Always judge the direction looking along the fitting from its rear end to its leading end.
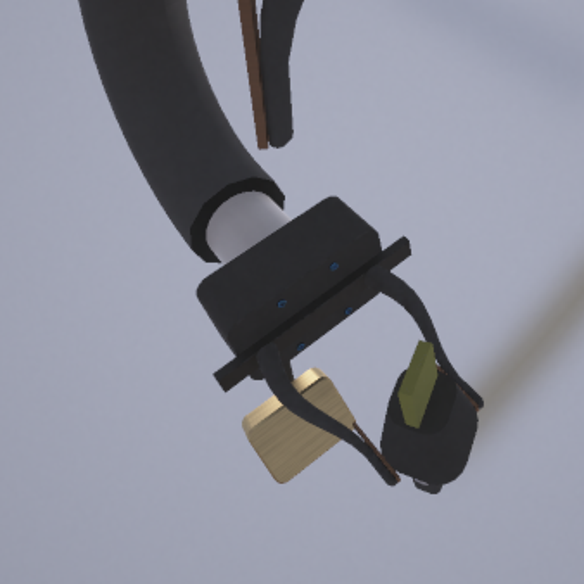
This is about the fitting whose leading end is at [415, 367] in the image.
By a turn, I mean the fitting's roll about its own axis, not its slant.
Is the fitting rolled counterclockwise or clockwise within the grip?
clockwise
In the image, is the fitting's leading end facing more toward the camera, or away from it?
toward
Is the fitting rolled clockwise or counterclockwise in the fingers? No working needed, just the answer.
clockwise
